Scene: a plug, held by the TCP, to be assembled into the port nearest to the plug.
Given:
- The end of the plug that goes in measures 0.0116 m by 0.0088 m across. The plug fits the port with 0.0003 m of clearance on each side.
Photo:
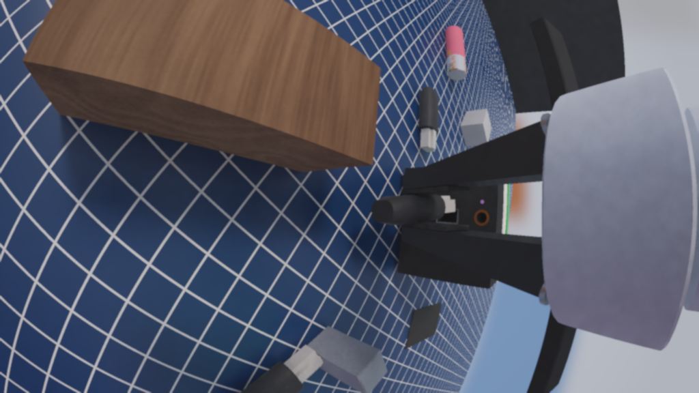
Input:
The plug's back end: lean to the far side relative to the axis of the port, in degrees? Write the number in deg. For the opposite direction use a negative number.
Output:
10

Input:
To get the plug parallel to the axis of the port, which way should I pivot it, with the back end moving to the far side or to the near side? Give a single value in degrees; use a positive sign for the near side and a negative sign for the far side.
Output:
10

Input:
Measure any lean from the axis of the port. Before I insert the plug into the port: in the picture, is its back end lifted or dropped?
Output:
Dropped

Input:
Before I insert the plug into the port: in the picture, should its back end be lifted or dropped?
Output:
Lifted
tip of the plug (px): (446, 205)
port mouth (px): (447, 216)
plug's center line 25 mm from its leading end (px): (420, 207)
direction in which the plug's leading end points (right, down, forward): [0.81, -0.04, 0.59]
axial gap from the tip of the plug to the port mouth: 3 mm
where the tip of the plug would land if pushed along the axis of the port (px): (448, 205)
